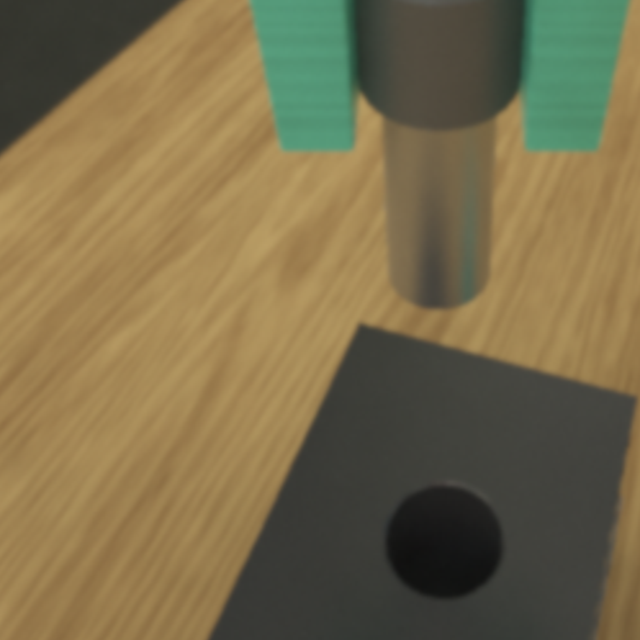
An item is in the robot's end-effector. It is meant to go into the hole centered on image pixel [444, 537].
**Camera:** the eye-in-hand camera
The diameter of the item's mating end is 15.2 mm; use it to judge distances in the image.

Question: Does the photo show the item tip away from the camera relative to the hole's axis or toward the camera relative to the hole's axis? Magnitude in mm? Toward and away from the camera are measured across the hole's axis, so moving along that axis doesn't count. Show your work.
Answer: Leading end at (439, 278), hole at (444, 537)
Gap along the axis ≈ 41.2 mm
Pushed straight in, it lands at (438, 441)
Its miss has a component of 95.9 px away from the camera
Scale that way ≈ 5.67 px/mm
Offset = 95.9 / 5.67 = 16.9 mm
Final answer: Away, 16.9 mm
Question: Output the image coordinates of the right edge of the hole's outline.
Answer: (503, 538)
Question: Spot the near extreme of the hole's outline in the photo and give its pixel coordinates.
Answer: (444, 597)
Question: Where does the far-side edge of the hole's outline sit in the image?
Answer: (444, 483)
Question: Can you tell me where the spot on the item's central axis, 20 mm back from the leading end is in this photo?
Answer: (439, 179)
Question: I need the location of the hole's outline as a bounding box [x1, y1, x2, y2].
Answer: [385, 483, 502, 596]
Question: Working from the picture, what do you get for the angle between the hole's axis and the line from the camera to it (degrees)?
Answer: 29 deg
